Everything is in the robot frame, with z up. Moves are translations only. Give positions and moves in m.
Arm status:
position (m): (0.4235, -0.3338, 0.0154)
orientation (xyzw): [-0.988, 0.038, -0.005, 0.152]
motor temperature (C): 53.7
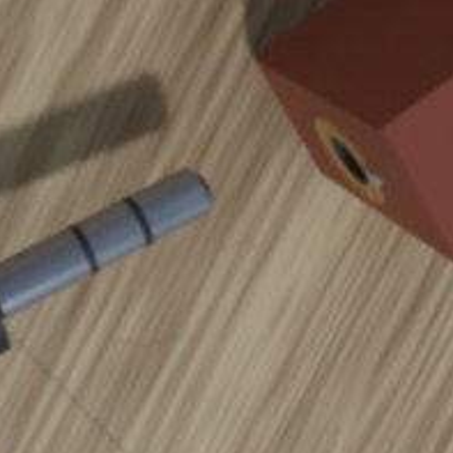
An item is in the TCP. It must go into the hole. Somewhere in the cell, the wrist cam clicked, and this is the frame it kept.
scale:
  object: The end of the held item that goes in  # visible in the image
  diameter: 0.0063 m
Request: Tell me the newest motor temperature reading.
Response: 53.7 C
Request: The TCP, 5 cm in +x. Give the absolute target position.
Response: (0.4735, -0.3338, 0.0154)
